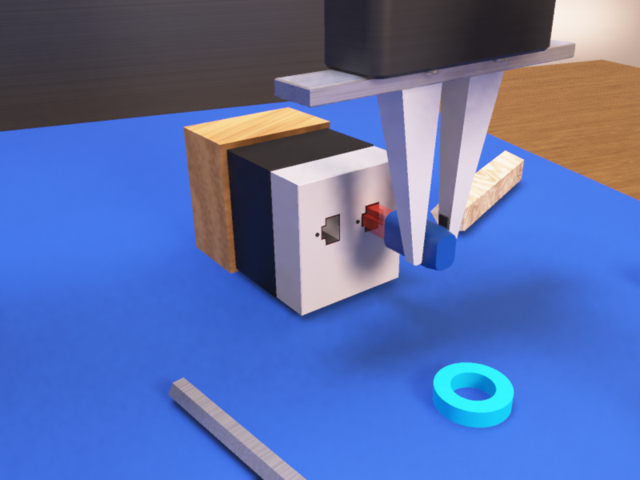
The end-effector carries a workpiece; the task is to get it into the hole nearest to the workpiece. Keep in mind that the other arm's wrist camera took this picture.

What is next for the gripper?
It's lined up and straight, so slide it straight in.
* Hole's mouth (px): (371, 217)
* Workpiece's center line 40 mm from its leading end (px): (435, 247)
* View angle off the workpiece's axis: 46 degrees
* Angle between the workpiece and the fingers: 90 degrees
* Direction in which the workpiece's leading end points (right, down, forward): [-0.59, -0.34, 0.73]
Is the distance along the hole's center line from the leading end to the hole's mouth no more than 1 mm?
Yes
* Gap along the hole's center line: 0.2 mm
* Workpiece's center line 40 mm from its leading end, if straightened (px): (435, 247)
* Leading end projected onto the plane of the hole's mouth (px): (371, 217)
